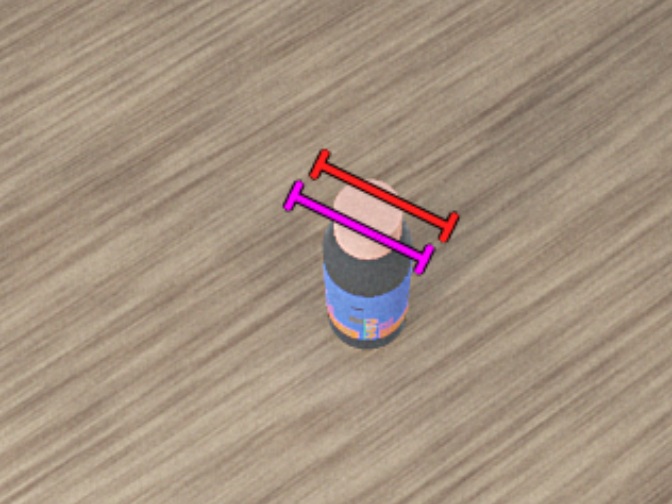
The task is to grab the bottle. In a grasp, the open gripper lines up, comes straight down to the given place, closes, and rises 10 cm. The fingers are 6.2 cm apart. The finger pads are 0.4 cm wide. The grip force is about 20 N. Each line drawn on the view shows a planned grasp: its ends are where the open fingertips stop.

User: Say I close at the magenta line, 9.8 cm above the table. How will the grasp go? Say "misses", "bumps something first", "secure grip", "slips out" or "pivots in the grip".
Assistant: secure grip
